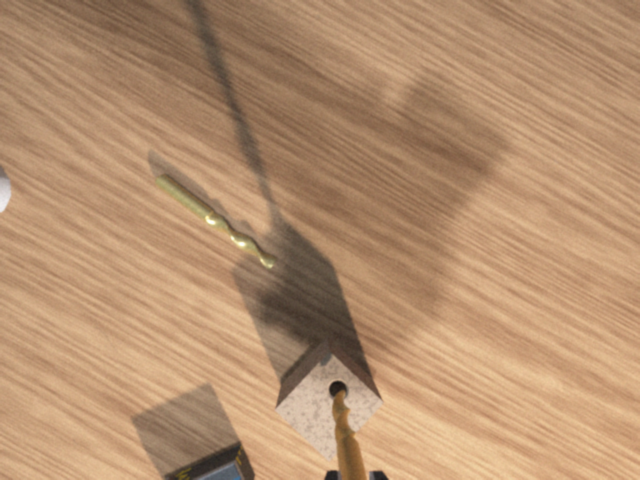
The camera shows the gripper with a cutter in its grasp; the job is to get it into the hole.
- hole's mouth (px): (337, 390)
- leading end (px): (339, 397)
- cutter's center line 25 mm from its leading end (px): (342, 418)
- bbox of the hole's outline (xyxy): [328, 380, 347, 399]
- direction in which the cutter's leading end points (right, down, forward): [0.00, 0.01, 1.00]
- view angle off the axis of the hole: 20 deg
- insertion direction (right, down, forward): [0.00, 0.01, 1.00]
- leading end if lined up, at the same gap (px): (338, 395)
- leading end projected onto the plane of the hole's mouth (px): (338, 391)
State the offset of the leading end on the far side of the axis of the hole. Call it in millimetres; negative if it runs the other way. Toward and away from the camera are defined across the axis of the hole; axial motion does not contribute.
0.7
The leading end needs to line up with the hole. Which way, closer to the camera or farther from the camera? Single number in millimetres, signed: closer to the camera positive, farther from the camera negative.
0.7
